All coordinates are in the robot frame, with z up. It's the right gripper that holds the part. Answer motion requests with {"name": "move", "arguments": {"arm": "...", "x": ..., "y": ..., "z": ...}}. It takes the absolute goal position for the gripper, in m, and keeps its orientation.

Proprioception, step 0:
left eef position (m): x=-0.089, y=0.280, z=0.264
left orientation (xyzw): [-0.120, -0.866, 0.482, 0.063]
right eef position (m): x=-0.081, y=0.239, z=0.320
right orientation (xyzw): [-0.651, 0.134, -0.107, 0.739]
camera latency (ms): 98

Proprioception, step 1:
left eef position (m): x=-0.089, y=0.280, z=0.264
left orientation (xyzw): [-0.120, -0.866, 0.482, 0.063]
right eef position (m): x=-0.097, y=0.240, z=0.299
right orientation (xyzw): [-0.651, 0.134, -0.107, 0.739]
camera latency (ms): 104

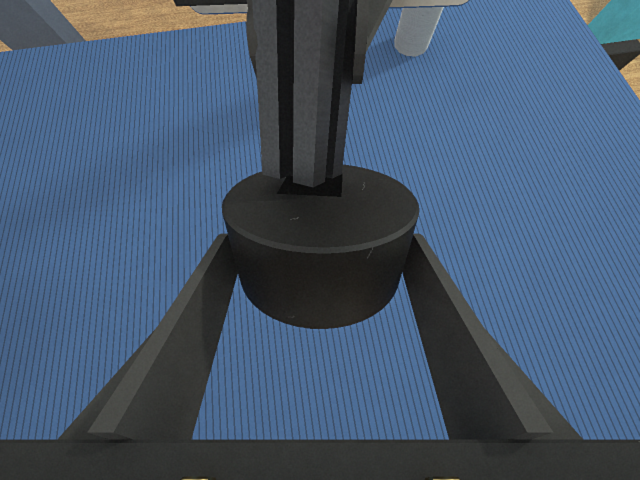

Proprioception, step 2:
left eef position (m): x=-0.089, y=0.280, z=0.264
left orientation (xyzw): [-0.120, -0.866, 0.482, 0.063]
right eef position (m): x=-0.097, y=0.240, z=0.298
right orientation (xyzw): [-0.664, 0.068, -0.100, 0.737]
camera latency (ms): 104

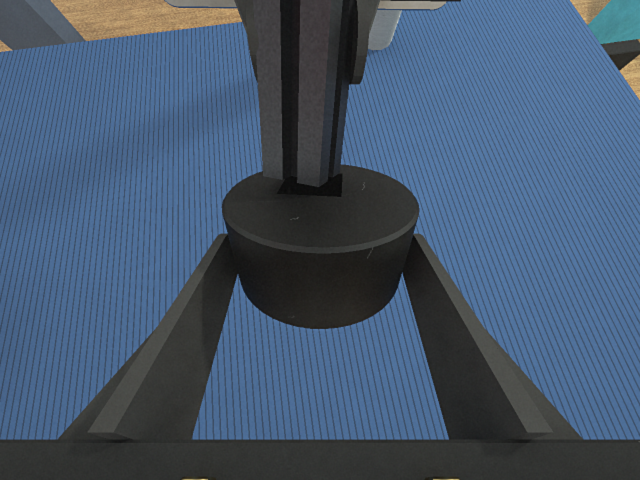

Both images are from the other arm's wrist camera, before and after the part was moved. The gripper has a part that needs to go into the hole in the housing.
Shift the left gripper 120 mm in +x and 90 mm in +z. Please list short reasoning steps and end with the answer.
Now at x=-0.089, y=0.280, z=0.264
Move by x=0.120, y=0.000, z=0.090
x: -0.089 + 0.120 = 0.031
y: 0.280 + 0.000 = 0.280
z: 0.264 + 0.090 = 0.354
=> {"name": "move", "arguments": {"arm": "left", "x": 0.031, "y": 0.280, "z": 0.354}}
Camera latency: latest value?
104 ms
